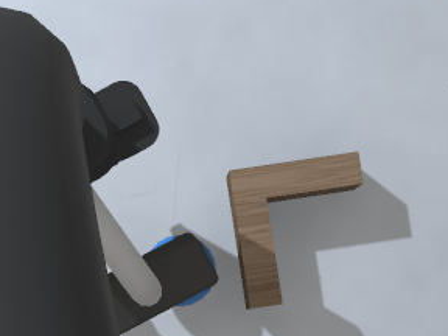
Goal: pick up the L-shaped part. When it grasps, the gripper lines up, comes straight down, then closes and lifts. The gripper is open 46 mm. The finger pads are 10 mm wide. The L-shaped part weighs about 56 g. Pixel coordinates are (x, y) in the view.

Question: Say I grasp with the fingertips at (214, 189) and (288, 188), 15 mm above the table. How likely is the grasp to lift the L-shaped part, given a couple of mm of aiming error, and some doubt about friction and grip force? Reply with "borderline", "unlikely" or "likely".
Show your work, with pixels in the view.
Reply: Way in: a finger hits the L-shaped part at (302, 175).
Answer: unlikely
